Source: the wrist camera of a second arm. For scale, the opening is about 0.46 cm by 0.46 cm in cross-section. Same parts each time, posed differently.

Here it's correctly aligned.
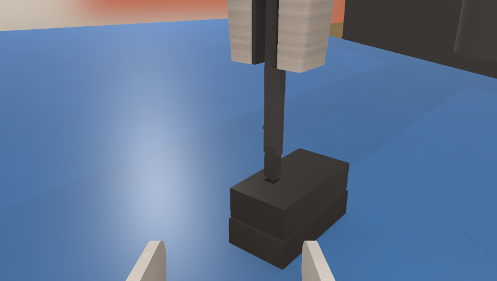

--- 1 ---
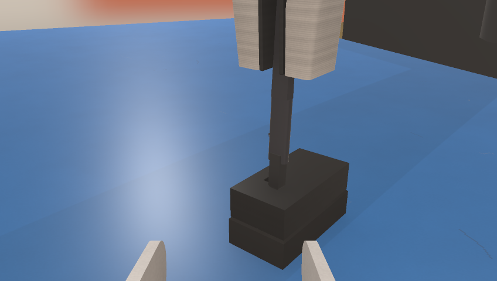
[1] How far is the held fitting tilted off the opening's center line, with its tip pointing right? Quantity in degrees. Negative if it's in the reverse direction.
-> -2
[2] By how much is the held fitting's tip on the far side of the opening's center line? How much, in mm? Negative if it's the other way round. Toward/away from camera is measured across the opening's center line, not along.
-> -6
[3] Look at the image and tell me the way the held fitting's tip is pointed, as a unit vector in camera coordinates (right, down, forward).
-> [-0.03, 0.93, 0.36]

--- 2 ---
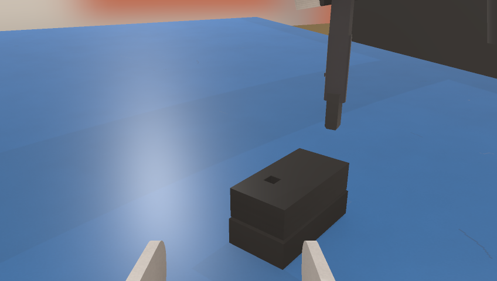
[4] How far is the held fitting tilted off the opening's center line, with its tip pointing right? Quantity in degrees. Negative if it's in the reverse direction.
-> 0
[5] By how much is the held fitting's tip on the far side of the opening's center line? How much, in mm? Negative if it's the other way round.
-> 5
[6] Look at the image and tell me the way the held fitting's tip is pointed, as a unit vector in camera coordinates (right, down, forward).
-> [0.00, 0.92, 0.39]

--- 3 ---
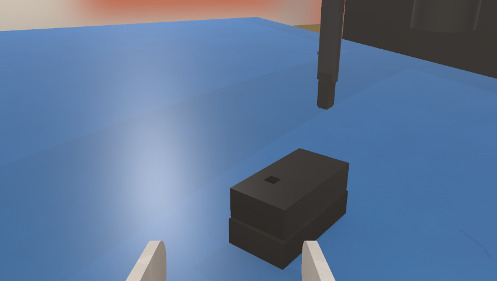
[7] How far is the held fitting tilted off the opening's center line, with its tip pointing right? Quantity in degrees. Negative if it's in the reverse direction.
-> 0
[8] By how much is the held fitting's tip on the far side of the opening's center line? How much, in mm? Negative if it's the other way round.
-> 7
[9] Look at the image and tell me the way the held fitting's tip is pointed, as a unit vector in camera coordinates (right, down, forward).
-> [0.01, 0.91, 0.42]

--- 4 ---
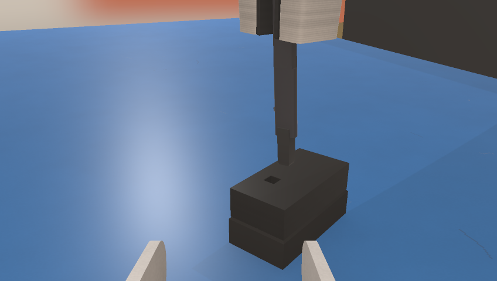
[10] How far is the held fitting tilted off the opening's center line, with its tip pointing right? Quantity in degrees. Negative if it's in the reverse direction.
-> 3
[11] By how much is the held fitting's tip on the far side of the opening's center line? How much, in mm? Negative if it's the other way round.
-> -9
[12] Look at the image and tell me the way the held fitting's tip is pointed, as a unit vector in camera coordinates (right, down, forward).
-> [0.05, 0.93, 0.36]

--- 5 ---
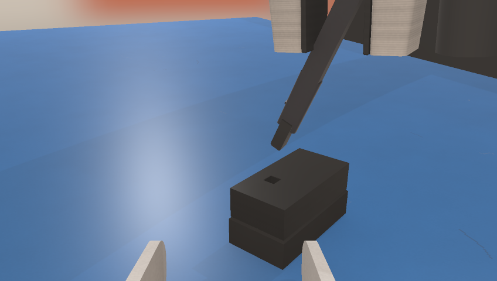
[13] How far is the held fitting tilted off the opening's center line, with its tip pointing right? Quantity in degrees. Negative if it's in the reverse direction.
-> -18
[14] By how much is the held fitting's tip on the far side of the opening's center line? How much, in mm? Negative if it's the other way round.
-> 3
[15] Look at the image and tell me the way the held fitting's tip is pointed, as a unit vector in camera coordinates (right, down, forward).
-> [-0.27, 0.67, 0.69]

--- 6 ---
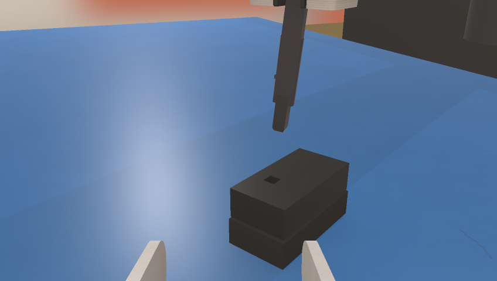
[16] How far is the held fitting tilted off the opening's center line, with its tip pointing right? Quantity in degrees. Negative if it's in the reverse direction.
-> -5
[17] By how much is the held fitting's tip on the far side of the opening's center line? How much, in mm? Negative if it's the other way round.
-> 1
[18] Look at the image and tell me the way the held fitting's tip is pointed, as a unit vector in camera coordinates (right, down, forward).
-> [-0.08, 0.88, 0.47]

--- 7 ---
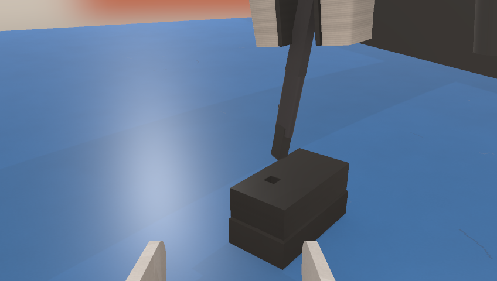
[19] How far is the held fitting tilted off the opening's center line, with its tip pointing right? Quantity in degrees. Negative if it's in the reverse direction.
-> -8
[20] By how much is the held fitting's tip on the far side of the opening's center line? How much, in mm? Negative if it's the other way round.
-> 2
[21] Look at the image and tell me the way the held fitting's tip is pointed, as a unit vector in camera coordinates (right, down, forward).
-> [-0.13, 0.87, 0.48]
